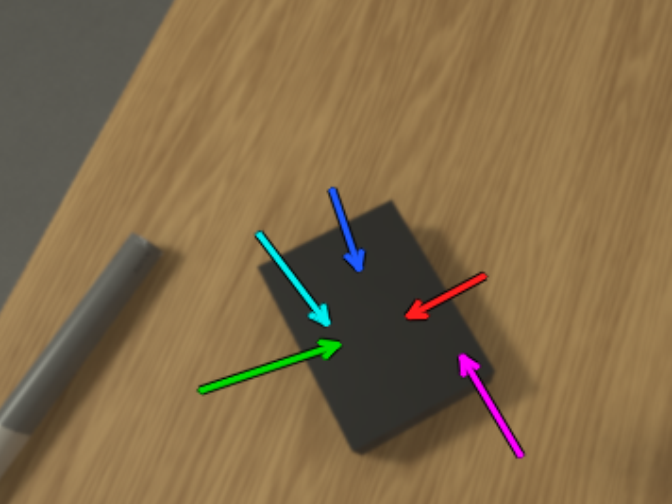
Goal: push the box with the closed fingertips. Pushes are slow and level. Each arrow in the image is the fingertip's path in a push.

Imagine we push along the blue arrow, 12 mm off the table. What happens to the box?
It slides along with almost no turn.

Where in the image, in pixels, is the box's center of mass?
[376, 326]

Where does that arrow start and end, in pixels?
From [332, 190] to [359, 268]
